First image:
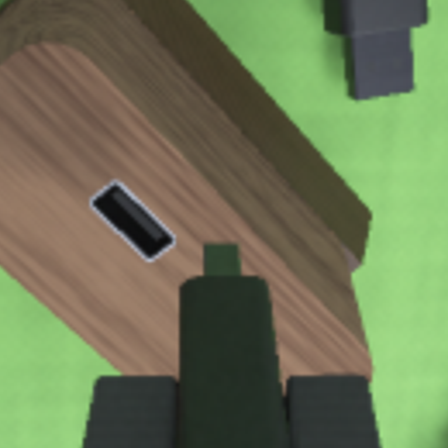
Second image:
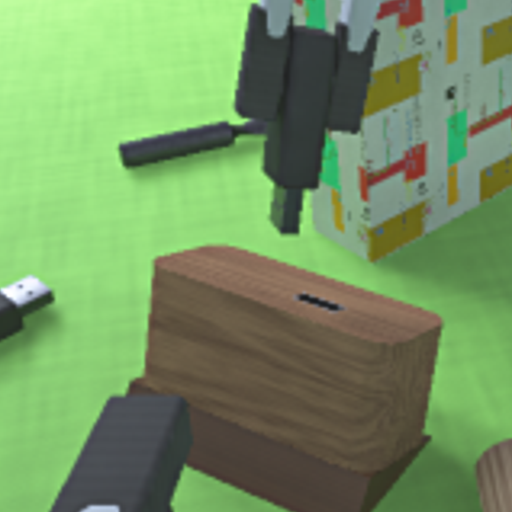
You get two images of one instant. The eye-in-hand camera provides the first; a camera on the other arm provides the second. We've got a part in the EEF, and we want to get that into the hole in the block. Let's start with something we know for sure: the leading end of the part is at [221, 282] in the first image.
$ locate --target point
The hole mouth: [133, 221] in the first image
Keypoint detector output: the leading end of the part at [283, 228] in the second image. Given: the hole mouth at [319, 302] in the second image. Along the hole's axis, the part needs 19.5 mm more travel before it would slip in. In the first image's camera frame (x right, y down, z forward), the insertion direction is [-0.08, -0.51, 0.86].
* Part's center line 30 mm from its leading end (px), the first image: [230, 434]
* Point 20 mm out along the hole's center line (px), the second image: [329, 227]
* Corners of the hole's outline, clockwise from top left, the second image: [292, 297], [304, 293], [345, 307], [334, 312]
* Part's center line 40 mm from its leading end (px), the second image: [304, 62]
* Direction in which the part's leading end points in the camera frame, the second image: [-0.18, 0.94, 0.29]
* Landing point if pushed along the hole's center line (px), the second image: [274, 303]
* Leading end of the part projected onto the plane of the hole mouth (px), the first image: [216, 210]

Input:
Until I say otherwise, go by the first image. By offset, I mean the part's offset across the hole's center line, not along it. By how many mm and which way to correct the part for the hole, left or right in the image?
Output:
11.9 mm left

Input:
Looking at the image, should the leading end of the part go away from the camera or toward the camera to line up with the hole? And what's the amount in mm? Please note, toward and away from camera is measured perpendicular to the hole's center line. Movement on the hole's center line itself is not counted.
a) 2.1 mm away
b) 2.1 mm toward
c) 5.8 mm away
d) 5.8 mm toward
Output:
a

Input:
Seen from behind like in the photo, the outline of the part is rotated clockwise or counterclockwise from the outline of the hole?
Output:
clockwise

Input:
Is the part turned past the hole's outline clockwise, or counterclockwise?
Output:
clockwise
